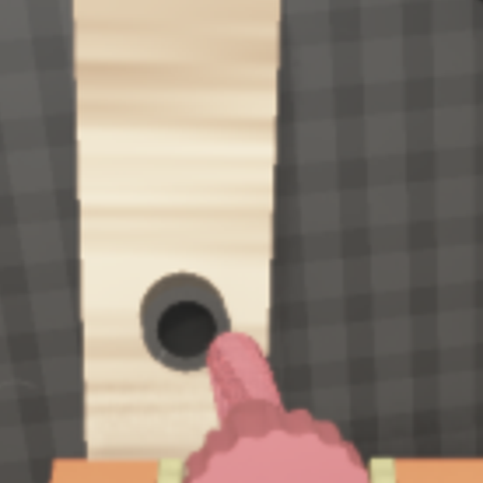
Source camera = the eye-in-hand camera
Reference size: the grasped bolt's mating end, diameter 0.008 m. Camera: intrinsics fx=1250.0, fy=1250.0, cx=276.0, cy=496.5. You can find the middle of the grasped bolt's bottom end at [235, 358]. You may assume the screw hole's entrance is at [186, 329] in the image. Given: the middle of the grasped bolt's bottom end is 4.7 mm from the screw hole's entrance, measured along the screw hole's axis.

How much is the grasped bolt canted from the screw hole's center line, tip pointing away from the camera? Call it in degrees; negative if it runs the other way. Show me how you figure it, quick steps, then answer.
Tip at [235, 358]
30 mm back along its center line: [255, 431]
If it were straight, that would be at [263, 444]
The difference has a component of 14.4 px towards the camera
At about 7.92 px/mm, that's 14.4 / 7.92 = 1.8 mm
Its back end leans asin(1.8 / 30) = 3° that way, so its tip points away from the camera
Answer: 3

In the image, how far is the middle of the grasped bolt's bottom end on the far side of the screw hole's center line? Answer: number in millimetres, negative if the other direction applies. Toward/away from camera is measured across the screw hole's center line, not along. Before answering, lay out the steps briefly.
Tip at [235, 358], screw hole at [186, 329]
Gap along the axis ≈ 4.7 mm
Pushed straight in, it lands at [231, 347]
Its miss has a component of 30.0 px away from the camera
Scale that way ≈ 6.83 px/mm
Offset = 30.0 / 6.83 = 4.4 mm
Answer: 4.4

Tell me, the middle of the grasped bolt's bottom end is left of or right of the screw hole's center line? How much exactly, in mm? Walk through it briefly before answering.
Tip at [235, 358], screw hole at [186, 329]
Gap along the axis ≈ 4.7 mm
Pushed straight in, it lands at [231, 347]
Its miss has a component of 38.1 px right
Scale that way ≈ 7.16 px/mm
Offset = 38.1 / 7.16 = 5.3 mm
Answer: Right, 5.3 mm

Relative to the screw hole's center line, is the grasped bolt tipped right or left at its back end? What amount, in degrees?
Left, 1°

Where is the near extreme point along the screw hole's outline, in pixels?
[178, 301]

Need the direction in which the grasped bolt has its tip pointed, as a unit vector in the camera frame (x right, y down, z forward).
[-0.11, -0.38, 0.92]

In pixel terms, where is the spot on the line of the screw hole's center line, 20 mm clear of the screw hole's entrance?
[198, 379]

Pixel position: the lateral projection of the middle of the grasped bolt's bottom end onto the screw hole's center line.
[189, 340]
